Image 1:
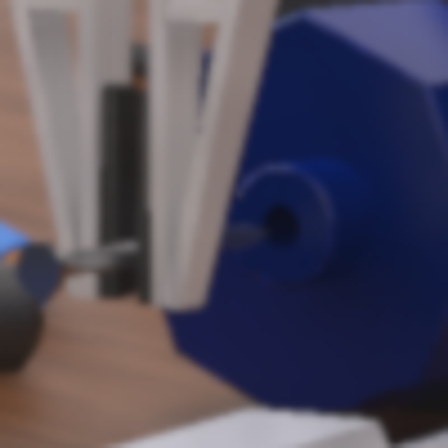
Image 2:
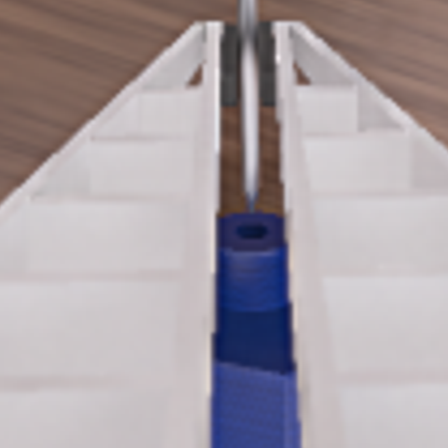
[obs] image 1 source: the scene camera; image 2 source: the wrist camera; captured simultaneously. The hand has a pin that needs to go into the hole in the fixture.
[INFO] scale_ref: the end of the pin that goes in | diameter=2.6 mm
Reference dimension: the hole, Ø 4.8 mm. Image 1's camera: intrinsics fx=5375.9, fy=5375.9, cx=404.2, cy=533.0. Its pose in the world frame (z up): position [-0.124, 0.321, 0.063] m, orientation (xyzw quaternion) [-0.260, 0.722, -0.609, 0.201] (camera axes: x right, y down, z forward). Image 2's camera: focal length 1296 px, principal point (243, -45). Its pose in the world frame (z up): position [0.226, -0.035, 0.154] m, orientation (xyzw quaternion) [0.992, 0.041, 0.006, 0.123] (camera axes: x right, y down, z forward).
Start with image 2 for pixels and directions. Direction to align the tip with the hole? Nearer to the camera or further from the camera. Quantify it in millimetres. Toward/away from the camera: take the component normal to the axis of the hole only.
0.4 mm nearer

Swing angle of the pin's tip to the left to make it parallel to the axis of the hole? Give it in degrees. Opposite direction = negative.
0.1
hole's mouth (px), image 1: (280, 226)
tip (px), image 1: (266, 233)
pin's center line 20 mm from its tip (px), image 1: (156, 250)
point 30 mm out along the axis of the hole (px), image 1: (114, 252)
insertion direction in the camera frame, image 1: [0.54, -0.13, 0.83]
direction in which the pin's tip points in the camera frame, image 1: [0.54, -0.14, 0.83]
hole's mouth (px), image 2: (251, 231)
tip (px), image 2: (251, 211)
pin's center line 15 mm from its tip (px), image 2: (249, 108)
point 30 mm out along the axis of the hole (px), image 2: (247, 20)
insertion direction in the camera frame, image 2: [0.02, 0.97, 0.24]
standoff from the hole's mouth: 2.7 mm
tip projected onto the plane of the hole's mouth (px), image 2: (251, 229)
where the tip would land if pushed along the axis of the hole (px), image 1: (280, 230)

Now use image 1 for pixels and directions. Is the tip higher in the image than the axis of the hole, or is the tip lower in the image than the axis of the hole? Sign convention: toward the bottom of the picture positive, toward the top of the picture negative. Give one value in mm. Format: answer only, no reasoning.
0.4

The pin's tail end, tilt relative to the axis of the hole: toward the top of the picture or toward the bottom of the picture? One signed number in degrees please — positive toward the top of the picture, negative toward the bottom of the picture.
0.0

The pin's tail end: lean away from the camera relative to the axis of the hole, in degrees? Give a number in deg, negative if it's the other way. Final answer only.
-0.1
